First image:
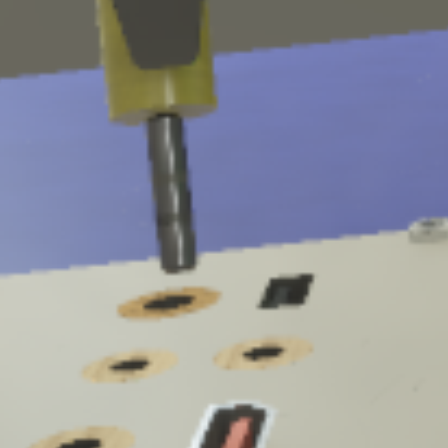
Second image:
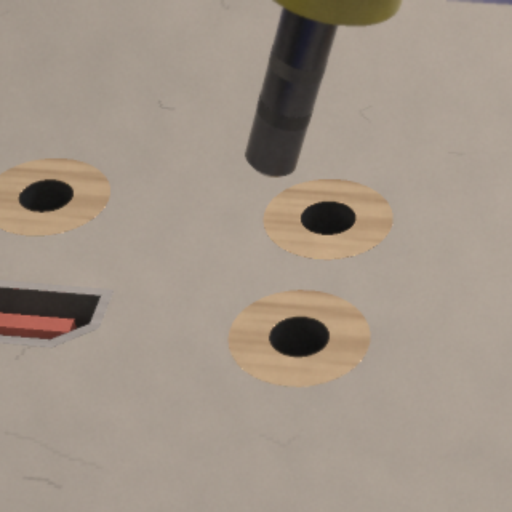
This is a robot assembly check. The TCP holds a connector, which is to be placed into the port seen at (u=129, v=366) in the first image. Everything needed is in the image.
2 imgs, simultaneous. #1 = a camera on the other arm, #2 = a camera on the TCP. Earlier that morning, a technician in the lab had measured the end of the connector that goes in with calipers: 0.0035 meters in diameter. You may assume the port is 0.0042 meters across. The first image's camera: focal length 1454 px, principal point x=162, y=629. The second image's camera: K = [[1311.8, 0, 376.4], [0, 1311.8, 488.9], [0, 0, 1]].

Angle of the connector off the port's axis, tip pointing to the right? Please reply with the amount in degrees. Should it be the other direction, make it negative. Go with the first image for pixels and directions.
-3.0
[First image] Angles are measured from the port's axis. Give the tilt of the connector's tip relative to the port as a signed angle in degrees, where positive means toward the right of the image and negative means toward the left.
-3.0°
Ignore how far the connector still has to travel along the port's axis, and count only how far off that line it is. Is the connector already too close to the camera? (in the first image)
Yes
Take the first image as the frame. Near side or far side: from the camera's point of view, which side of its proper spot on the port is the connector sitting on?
Near side
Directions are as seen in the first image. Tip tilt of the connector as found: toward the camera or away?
As found, the tip is tilted 16.1° toward the camera.
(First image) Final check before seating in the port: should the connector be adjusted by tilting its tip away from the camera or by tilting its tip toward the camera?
It should be adjusted by tilting its tip 16.1° away from the camera.
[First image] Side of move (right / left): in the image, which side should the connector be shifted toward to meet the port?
Left
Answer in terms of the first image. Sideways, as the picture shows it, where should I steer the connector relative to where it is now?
Further left
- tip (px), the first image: x=179, y=272
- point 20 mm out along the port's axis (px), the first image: x=94, y=157
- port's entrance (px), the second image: x=328, y=218
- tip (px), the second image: x=269, y=165
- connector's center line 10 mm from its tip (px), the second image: x=305, y=35
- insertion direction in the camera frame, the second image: [0.00, 0.66, 0.75]
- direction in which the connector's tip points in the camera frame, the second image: [-0.28, 0.61, 0.74]
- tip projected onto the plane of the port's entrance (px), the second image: x=277, y=274
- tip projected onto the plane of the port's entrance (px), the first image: x=194, y=368
